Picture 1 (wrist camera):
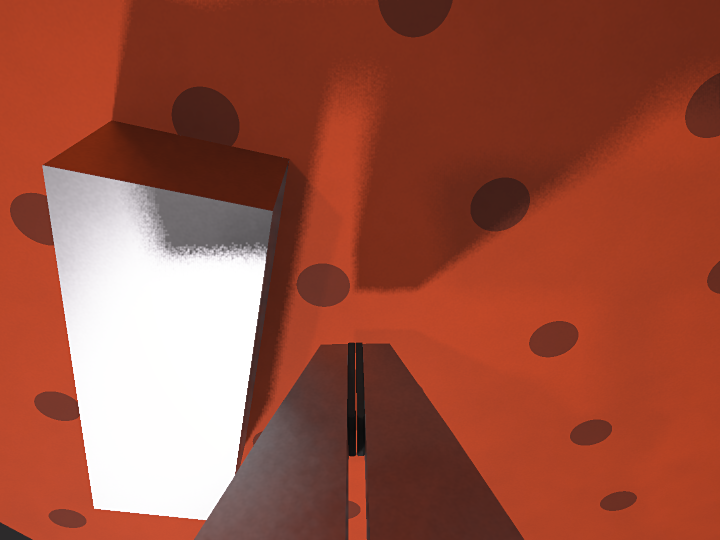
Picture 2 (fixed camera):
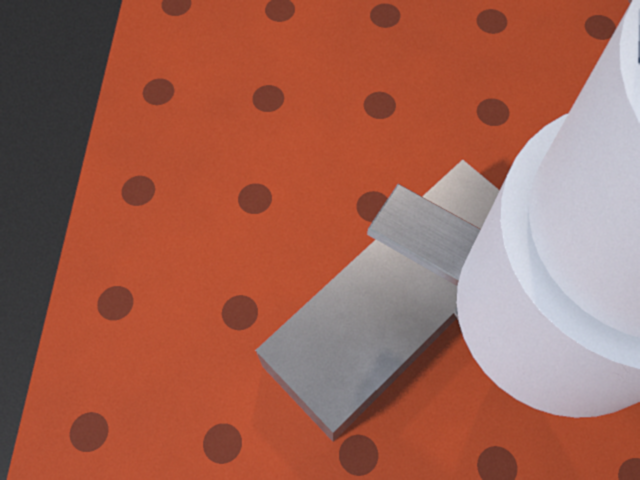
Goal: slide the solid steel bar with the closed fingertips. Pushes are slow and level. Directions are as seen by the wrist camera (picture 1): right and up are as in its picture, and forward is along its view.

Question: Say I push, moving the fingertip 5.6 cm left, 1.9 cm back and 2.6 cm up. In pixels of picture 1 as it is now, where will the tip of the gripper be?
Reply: (123, 268)

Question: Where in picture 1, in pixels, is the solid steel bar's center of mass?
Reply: (179, 355)

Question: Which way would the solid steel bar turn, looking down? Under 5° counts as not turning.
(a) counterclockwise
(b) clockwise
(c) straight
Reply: a
